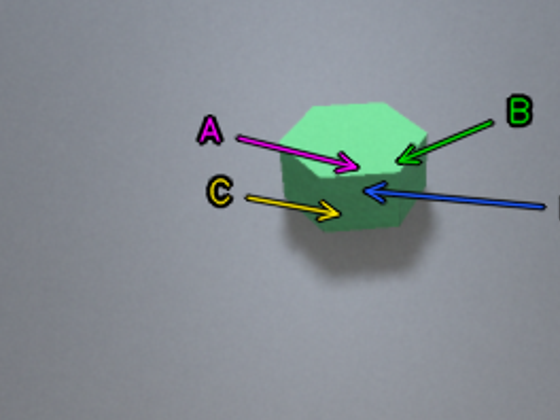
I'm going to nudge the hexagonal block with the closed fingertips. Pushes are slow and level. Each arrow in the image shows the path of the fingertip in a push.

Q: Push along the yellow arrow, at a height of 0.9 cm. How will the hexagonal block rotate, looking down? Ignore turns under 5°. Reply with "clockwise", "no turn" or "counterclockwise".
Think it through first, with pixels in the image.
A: The push goes from (248, 197) to (337, 213).
In the image, it goes mostly right.
The center of mass is at (355, 165). Projected to the push's height, it's at (355, 170).
The push's line passes below the center of mass.
Pushing right, below the center of mass, turns it counterclockwise.
Answer: counterclockwise
